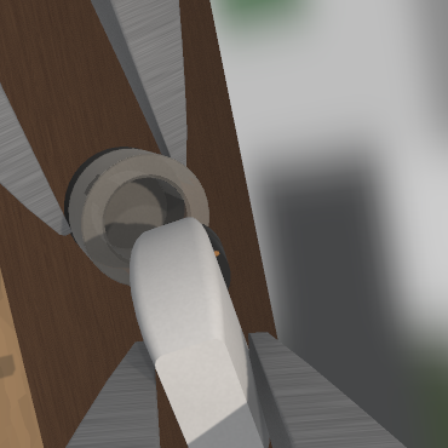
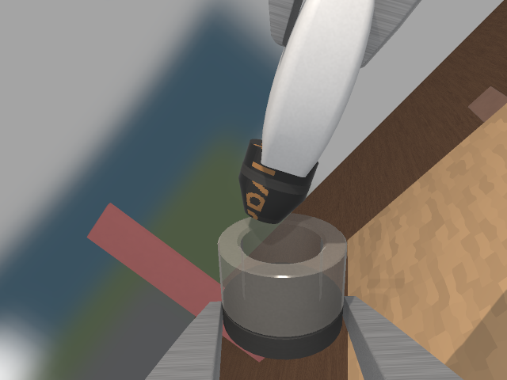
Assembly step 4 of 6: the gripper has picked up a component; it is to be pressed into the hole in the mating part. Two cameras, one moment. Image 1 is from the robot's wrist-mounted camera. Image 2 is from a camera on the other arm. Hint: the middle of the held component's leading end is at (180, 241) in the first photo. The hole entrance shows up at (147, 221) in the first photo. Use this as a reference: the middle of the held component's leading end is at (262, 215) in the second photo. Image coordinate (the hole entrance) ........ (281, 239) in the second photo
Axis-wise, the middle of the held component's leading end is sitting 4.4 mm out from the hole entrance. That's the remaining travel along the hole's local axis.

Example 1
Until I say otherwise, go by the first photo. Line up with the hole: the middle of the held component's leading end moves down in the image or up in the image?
up

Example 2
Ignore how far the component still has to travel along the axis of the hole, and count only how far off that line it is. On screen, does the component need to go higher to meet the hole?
Yes

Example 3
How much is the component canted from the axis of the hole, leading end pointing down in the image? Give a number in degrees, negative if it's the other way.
-12

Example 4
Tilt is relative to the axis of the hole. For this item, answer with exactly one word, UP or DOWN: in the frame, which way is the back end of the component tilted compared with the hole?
DOWN

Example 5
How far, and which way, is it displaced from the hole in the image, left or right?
9 mm right

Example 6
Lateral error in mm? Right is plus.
9 mm

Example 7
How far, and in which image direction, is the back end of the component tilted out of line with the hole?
16° to the left

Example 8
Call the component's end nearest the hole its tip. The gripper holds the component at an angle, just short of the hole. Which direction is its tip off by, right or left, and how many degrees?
Right, 16 degrees
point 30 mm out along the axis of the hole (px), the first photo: (184, 244)
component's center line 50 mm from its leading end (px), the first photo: (199, 343)
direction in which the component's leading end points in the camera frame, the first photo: [-0.04, -0.30, 0.95]
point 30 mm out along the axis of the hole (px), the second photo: (281, 145)
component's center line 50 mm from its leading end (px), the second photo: (315, 60)
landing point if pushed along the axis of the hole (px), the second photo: (262, 227)
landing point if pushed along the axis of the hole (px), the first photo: (175, 238)
